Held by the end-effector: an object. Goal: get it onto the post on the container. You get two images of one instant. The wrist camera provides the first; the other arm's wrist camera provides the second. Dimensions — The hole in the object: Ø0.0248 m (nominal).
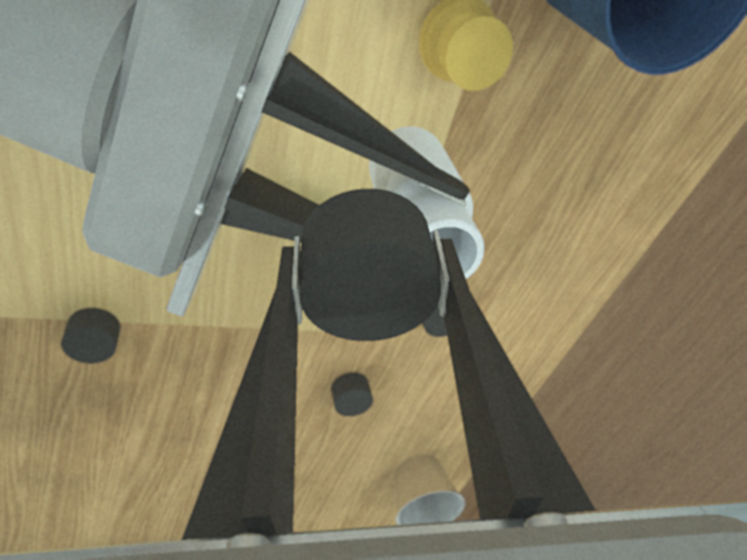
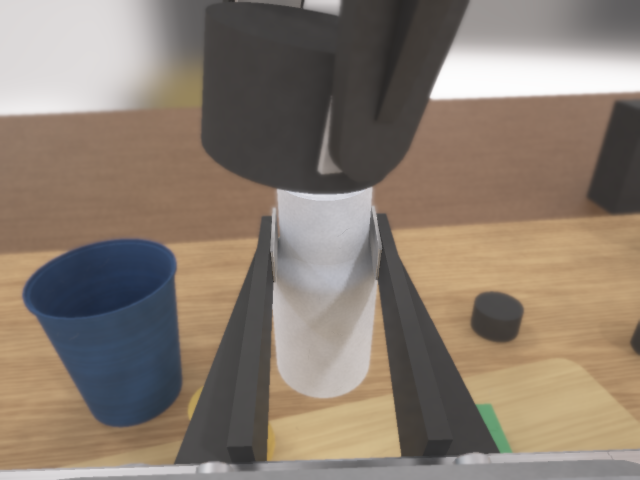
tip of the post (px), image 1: [445, 255]
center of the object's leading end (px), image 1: [365, 240]
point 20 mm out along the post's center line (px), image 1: [462, 297]
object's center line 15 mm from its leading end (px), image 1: [370, 286]
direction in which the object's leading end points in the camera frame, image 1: [-0.07, -0.70, 0.71]
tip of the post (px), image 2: [324, 173]
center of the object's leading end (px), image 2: [297, 148]
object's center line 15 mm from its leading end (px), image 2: [313, 48]
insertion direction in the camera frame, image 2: [0.00, 0.81, 0.59]
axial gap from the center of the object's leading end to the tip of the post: 20.7 mm
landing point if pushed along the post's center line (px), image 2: [300, 253]
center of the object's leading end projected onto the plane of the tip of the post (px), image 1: [357, 200]
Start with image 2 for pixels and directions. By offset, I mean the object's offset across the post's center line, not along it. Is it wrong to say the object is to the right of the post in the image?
Yes
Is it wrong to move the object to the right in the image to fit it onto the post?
No
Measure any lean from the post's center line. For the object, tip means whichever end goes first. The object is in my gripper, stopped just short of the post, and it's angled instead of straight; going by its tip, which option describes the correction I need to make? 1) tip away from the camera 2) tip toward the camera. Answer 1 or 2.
1
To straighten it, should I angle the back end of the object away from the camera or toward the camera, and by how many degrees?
Toward the camera, 2 degrees
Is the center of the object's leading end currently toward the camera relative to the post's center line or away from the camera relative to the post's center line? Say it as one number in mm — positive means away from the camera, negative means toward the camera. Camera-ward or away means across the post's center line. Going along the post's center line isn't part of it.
-30.6
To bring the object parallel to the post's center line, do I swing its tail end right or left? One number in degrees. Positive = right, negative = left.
-10
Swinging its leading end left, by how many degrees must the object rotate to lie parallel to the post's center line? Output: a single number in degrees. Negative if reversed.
-10
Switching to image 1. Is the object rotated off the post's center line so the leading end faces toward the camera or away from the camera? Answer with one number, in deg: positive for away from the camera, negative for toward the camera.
-9
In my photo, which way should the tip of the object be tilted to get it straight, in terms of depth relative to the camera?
Away from the camera
